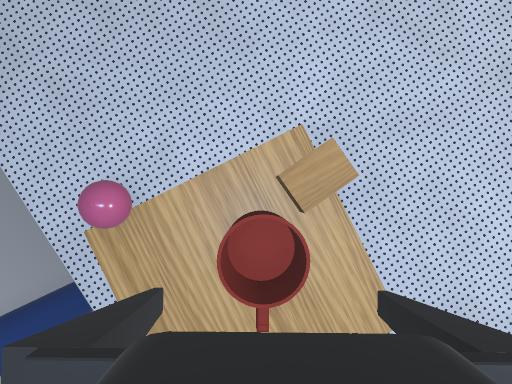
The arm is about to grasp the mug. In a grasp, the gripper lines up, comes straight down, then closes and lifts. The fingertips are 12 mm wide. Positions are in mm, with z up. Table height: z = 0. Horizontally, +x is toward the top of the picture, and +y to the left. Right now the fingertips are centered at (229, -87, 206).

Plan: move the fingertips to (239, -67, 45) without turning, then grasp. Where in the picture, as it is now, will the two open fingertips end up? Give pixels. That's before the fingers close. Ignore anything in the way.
(190, 236) and (293, 238)

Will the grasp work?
No.

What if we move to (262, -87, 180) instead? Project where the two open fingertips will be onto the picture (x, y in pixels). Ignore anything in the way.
(176, 228) and (358, 230)

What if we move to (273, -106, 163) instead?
(212, 208) and (378, 211)
